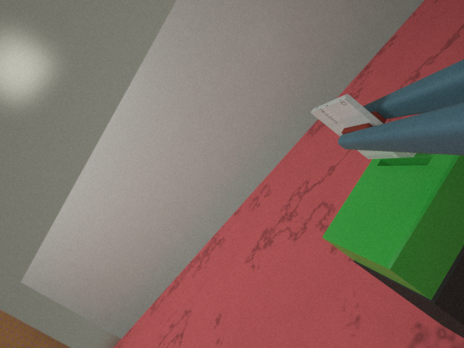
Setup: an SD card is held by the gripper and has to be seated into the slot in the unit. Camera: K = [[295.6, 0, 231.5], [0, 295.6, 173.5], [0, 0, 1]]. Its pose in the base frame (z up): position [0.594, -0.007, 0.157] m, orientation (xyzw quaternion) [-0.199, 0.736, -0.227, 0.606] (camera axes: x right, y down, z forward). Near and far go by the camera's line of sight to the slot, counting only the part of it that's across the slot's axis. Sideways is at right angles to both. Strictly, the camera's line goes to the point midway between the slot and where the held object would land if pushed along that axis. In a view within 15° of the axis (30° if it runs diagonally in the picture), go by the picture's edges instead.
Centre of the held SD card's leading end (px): (390, 156)
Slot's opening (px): (401, 162)
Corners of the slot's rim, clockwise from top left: (380, 159), (432, 157), (427, 165), (376, 165)
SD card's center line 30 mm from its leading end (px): (331, 107)
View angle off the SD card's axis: 61°
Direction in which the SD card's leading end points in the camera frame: [0.80, 0.58, 0.16]
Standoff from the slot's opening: 3.9 mm
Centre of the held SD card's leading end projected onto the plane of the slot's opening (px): (397, 162)
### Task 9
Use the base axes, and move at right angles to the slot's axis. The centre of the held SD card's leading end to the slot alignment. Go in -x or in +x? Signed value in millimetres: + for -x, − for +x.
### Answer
1.9
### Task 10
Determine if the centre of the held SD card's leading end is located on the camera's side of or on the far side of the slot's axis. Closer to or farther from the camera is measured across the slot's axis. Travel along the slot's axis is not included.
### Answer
Far side
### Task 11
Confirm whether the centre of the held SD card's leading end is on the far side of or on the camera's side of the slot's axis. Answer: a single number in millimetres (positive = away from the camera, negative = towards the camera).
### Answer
1.7
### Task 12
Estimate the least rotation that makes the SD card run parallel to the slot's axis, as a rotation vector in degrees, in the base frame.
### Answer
[0, 0, 0]
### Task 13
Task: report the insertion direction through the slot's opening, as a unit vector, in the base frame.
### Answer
[0.00, 0.00, -1.00]
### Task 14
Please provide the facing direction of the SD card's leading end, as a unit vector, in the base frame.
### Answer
[0.00, 0.00, -1.00]
